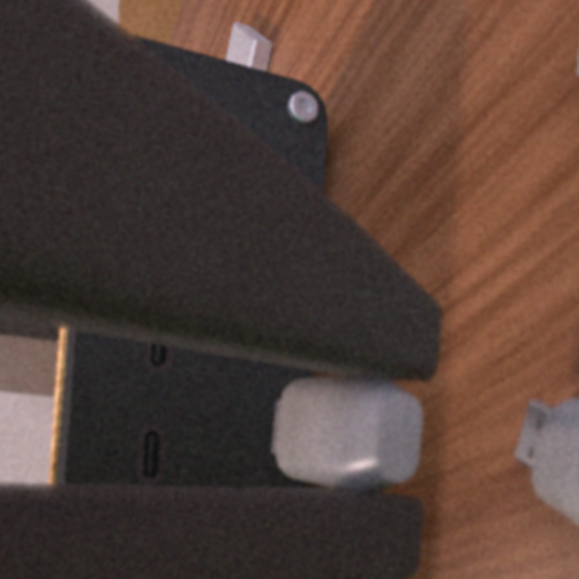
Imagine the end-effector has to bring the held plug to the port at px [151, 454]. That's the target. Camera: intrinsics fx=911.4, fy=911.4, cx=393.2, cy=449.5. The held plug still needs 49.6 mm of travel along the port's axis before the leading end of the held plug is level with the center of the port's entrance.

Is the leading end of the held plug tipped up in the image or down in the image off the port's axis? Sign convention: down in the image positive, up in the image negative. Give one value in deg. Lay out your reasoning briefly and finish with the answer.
Leading end at (282, 426)
30 mm back along its center line: (386, 436)
If it were straight, that would be at (383, 415)
The difference has a component of 20.3 px down in the image
At about 9.75 px/mm, that's 20.3 / 9.75 = 2.1 mm
Its tail end leans asin(2.1 / 30) = 4° that way, so its leading end points up in the image
=> -4
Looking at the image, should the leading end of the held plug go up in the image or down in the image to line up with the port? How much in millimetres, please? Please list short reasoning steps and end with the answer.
Leading end at (282, 426), port at (151, 454)
Gap along the axis ≈ 49.6 mm
Pushed straight in, it lands at (187, 437)
Its miss has a component of 17.5 px up in the image
Scale that way ≈ 5.6 px/mm
Offset = 17.5 / 5.6 = 3.1 mm
=> 3.1 mm down
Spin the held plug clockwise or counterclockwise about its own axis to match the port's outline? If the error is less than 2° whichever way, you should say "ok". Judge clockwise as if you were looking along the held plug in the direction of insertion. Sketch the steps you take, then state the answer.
Across its leading end, its midline runs from (279, 457) to (285, 395)
Matched to the port, that would run from (279, 457) to (285, 395)
So it's rolled about 0°
=> ok
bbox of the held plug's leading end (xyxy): [271, 395, 293, 457]
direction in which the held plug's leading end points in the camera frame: [-0.46, -0.05, 0.88]
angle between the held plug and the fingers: 64°
